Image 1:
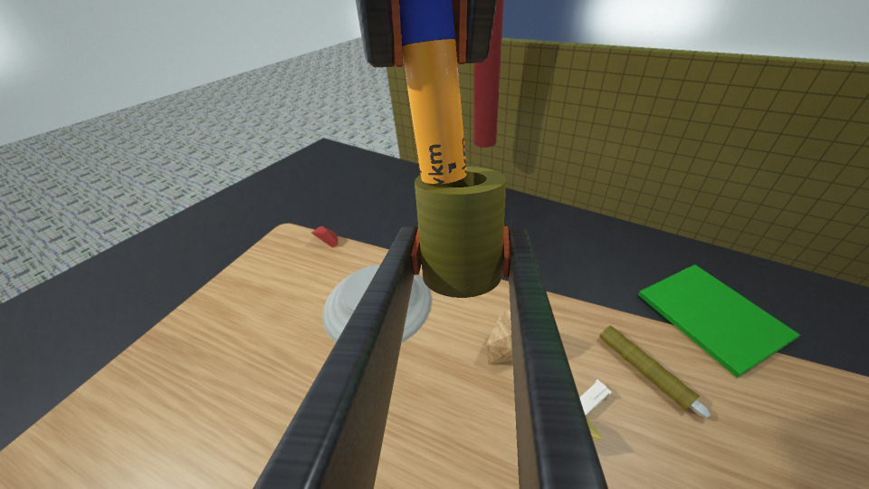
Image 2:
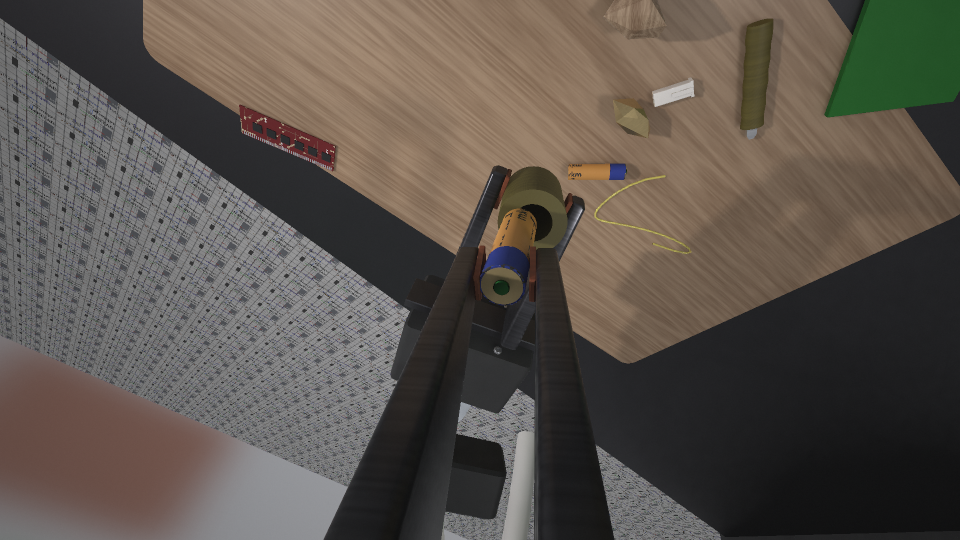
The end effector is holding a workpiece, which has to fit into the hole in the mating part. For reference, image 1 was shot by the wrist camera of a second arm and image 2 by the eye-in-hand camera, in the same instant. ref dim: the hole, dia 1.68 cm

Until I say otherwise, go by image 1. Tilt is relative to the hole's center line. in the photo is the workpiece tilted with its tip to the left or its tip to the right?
right
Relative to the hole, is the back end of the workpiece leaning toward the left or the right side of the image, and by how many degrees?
Toward the left side, 4 degrees
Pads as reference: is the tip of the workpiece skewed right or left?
Right
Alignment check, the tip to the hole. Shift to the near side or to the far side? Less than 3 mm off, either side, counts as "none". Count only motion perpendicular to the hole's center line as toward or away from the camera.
none
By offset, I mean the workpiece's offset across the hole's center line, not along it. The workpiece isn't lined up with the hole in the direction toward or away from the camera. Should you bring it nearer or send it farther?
Farther
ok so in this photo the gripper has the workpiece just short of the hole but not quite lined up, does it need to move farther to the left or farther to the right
farther to the right
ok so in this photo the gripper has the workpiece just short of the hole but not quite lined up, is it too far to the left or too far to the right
too far to the left
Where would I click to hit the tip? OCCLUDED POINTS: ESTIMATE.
(444, 177)
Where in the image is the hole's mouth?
(460, 178)
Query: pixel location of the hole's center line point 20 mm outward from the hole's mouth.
(458, 111)
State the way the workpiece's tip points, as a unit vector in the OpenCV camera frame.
[0.11, 0.88, 0.47]
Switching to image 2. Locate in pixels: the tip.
(519, 224)
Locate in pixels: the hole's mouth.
(532, 223)
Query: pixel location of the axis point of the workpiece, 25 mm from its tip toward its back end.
(512, 250)
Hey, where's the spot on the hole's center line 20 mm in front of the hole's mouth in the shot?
(531, 244)
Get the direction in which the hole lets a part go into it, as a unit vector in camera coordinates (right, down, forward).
[0.10, -0.50, 0.86]
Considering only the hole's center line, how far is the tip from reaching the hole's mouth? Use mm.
1.1 mm
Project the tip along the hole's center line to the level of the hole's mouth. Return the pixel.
(519, 223)
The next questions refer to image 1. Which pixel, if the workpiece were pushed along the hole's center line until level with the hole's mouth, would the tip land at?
(444, 181)
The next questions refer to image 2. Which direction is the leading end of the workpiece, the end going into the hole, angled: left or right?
right
